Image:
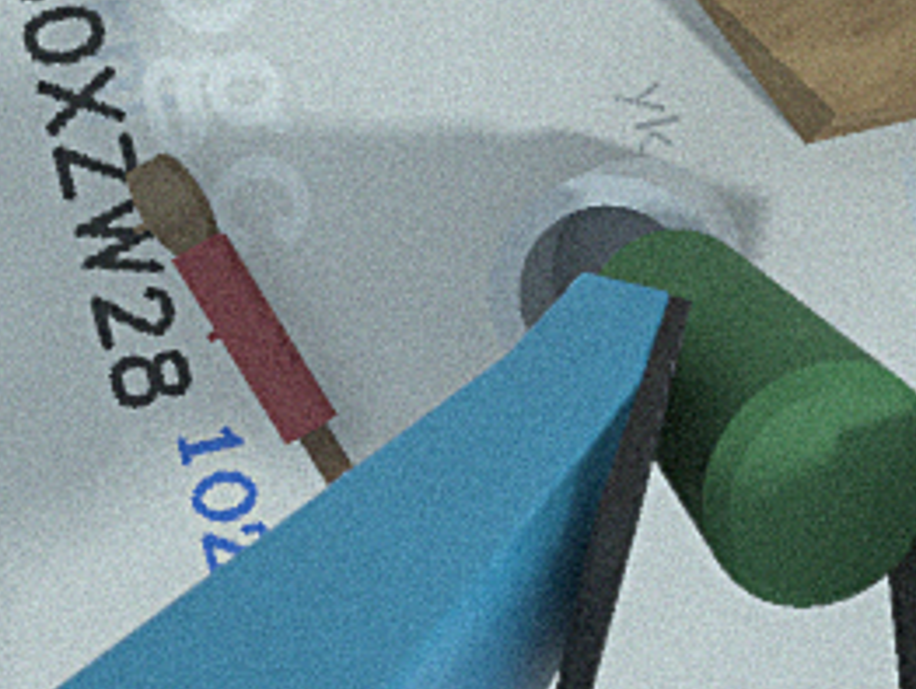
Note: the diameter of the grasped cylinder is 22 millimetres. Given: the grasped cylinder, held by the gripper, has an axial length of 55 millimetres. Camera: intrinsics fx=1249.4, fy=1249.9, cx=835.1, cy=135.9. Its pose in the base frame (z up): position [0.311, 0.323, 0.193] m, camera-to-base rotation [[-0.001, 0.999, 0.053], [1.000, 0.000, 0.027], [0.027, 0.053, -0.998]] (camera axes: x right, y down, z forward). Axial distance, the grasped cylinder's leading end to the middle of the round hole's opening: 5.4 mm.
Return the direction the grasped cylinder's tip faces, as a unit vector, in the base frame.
[-0.10, -0.35, -0.93]
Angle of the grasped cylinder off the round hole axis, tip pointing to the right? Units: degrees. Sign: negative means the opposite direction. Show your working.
Tip at [669, 312]
50 mm back along its center line: [814, 471]
If it were straight, that would be at [605, 427]
The difference has a component of 205.4 px to the right
At about 11.72 px/mm, that's 205.4 / 11.72 = 17.5 mm
Its tail end leans asin(17.5 / 50) = 20° that way, so its tip points to the left
=> -20
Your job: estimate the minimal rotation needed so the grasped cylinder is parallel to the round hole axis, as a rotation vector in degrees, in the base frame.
[21, -6, 0]
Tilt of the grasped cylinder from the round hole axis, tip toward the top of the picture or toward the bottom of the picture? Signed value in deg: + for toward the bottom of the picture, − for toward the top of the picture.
-6
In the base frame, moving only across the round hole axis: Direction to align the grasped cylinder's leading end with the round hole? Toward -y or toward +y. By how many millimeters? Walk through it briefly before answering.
Move to the right ≈ -8.4 mm, along [0.00, 1.00, 0.00]
Move toward the bottom of the picture ≈ -1.4 mm, along [1.00, 0.00, 0.00]
y: -8.4 × 1.0 + -1.4 × 0.0 = -8.4 mm
=> -y, 8.4 mm
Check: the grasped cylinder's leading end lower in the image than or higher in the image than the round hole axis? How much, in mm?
Lower, 1.4 mm
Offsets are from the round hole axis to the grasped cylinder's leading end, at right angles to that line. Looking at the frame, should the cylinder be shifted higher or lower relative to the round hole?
Higher
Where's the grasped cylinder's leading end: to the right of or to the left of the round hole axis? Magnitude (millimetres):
Right, 8.4 mm
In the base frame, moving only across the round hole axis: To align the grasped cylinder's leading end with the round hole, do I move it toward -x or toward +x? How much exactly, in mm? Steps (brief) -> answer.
Move to the right ≈ -8.4 mm, along [0.00, 1.00, 0.00]
Move toward the bottom of the picture ≈ -1.4 mm, along [1.00, 0.00, 0.00]
x: -8.4 × 0.0 + -1.4 × 1.0 = -1.4 mm
=> -x, 1.4 mm
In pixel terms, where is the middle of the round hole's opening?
[607, 293]
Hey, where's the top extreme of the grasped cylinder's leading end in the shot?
[670, 239]
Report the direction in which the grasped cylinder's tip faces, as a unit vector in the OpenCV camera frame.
[-0.38, -0.15, 0.91]
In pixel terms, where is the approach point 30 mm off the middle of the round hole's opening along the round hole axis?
[562, 345]
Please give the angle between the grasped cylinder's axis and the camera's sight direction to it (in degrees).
22°
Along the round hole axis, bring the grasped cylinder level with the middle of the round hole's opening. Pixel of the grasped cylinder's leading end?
[673, 304]
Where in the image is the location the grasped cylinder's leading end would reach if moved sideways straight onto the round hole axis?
[600, 301]
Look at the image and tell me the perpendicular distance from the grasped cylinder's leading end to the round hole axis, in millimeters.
8.5 mm
